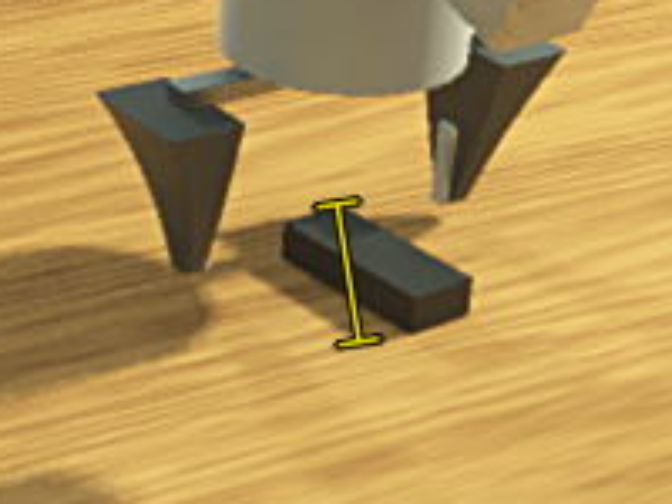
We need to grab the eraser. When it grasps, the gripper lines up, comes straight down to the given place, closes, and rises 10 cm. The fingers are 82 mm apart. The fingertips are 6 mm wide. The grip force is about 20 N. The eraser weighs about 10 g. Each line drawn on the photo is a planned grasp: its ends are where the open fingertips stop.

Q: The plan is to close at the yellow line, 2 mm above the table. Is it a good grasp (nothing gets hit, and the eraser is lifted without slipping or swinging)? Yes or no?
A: Yes
